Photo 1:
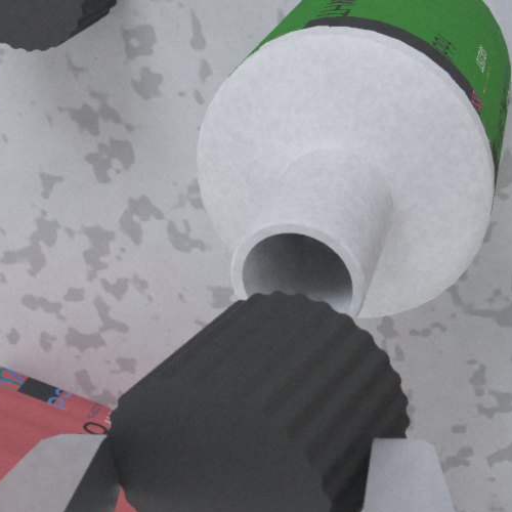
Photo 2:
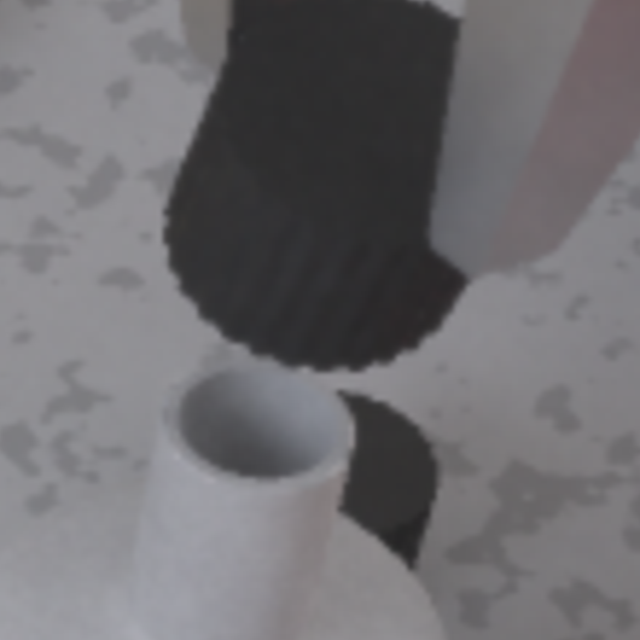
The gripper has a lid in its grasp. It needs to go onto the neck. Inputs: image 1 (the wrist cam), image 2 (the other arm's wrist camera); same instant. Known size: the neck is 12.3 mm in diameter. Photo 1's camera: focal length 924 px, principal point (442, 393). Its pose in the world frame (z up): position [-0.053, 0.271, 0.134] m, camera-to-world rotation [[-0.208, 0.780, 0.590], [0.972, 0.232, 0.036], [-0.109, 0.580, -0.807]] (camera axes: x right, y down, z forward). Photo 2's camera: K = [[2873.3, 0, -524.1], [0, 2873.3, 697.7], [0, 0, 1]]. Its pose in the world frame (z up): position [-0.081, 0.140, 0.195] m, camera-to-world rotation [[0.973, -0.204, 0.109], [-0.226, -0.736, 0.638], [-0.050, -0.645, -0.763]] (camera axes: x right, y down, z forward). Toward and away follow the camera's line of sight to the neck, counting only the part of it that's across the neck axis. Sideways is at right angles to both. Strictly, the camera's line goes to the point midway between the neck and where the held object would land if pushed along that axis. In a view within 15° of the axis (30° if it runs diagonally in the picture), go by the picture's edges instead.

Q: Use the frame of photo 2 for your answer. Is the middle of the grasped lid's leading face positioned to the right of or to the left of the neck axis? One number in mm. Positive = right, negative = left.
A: 0.9

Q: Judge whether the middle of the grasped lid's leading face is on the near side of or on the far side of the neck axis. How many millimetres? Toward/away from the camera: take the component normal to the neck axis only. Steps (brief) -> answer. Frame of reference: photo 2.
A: Photo 2: leading end at (311, 246), neck at (257, 423)
Photo 1: leading end at (305, 393), neck at (297, 284)
Let g be the gap along the axis, d the offset away from photo 2's camera, and s the offset to the right in photo 2
s ≈ 0.9 mm
In photo 2 it looks 11.3 mm out along the axis: 0.73 g + 0.69 d = 11.3
In photo 1 it looks 4.5 mm across the axis (right is positive): 0.96 d - 0.28 s = 4.5
Solving: g = 10.8 mm, d = 5.0 mm
Answer: Far side, 5.0 mm

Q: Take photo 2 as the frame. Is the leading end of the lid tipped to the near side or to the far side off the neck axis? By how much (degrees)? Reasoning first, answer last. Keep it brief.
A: Leading end at (311, 246)
10 mm back along its center line: (361, 148)
If it were straight, that would be at (340, 117)
The difference has a component of 22.5 px to the near side
At about 10.66 px/mm, that's 22.5 / 10.66 = 2.1 mm
Its rear end leans asin(2.1 / 10) = 12° that way, so its leading end points to the far side
Answer: Far side, 12°
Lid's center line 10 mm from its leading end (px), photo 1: (241, 463)
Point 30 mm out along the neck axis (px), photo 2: (341, 38)
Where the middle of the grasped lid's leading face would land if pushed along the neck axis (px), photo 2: (282, 374)
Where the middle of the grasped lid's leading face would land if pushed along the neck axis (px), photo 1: (332, 324)

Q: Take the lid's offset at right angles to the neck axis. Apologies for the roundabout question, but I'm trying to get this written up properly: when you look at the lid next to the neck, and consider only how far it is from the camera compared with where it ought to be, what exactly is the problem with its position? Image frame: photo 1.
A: It's too far from the camera

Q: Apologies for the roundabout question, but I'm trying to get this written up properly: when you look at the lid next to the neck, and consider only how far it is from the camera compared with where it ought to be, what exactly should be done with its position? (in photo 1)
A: Move it closer to the camera
